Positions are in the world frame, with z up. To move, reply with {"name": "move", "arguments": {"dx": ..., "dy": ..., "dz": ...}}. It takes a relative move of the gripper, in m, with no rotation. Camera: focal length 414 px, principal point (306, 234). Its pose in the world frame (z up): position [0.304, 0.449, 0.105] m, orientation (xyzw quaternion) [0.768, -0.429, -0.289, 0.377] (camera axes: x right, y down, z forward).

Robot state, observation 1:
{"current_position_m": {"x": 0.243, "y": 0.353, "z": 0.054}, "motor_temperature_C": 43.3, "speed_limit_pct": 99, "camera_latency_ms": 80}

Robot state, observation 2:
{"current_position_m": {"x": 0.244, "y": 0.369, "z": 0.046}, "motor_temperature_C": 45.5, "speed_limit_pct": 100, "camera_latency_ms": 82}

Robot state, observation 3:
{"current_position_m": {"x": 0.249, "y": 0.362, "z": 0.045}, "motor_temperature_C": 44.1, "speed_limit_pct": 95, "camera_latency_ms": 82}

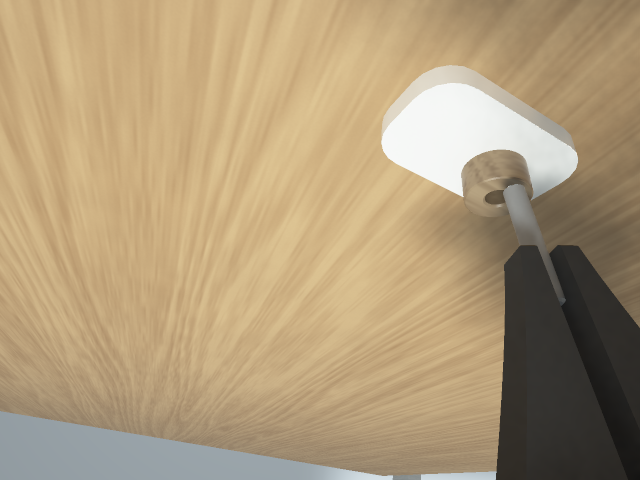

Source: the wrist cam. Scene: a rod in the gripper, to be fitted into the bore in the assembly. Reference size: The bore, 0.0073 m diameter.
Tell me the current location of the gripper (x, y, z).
{"x": 0.249, "y": 0.362, "z": 0.045}
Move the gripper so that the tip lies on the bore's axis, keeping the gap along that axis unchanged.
{"name": "move", "arguments": {"dx": -0.008, "dy": -0.004, "dz": 0.000}}
